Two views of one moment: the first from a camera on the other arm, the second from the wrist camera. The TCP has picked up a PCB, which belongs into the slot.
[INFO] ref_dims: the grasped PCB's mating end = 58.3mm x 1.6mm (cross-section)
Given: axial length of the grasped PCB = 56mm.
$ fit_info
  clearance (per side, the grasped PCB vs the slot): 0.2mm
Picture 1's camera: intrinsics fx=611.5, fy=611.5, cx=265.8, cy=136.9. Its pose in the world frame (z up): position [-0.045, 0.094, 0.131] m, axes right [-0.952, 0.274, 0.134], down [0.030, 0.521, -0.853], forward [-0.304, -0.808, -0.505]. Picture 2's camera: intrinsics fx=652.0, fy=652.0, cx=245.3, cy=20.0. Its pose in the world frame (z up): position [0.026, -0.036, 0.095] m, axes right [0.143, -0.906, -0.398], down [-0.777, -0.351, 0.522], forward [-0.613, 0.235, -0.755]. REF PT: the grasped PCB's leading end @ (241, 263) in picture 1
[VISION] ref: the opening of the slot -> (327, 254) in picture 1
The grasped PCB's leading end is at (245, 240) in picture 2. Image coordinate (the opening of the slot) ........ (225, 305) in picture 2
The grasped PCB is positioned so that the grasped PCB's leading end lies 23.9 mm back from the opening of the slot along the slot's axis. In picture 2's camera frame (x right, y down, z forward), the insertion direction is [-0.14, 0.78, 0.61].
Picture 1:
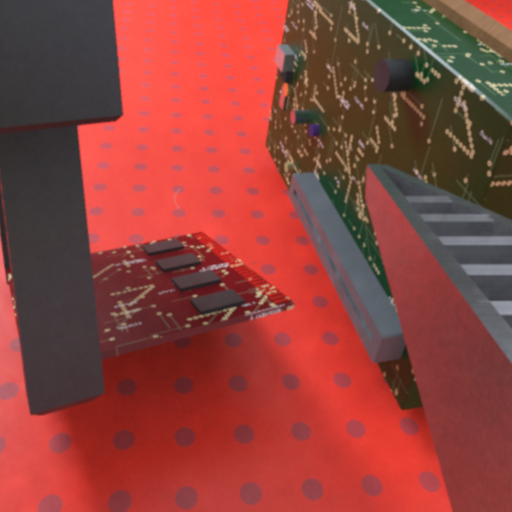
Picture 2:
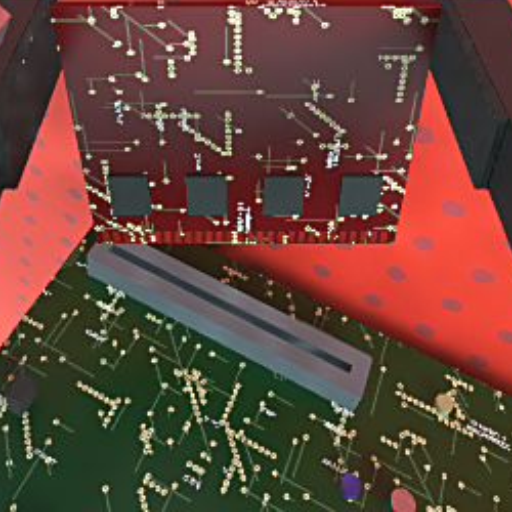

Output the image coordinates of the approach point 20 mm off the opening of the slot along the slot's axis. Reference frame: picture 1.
(257, 261)

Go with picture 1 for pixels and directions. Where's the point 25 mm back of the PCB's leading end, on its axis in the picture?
(148, 284)

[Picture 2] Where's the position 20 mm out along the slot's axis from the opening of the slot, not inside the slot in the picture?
(237, 254)

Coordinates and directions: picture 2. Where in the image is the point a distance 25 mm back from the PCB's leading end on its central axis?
(245, 150)

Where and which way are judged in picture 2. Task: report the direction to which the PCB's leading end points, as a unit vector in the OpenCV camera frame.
[0.00, 0.83, 0.56]

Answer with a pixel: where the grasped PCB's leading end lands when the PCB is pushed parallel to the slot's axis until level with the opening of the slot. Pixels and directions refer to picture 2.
(230, 302)

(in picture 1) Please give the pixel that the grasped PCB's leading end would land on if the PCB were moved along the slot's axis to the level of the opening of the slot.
(325, 255)

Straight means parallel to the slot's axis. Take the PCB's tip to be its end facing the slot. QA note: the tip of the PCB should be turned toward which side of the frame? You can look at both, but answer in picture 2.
Left

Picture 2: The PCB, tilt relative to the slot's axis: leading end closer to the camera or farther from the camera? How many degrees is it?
2 degrees closer

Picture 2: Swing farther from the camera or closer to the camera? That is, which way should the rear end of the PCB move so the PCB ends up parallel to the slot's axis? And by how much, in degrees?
2 degrees closer

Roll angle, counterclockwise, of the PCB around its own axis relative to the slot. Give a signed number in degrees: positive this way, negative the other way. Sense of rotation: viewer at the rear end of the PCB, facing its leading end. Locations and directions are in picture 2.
+23

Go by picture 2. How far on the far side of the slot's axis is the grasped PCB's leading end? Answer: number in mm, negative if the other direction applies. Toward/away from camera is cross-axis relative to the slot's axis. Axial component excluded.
+1

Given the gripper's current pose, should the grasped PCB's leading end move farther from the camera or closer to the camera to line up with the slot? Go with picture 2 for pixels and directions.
closer
